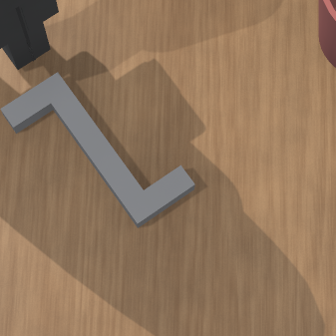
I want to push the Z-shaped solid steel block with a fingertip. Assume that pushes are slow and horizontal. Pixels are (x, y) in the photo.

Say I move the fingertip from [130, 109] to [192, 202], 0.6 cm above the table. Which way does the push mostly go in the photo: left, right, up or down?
down

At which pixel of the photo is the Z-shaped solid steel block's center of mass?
[97, 149]

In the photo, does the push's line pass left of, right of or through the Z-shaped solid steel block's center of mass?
Right of it

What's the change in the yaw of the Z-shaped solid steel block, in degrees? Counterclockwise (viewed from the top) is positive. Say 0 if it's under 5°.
-9
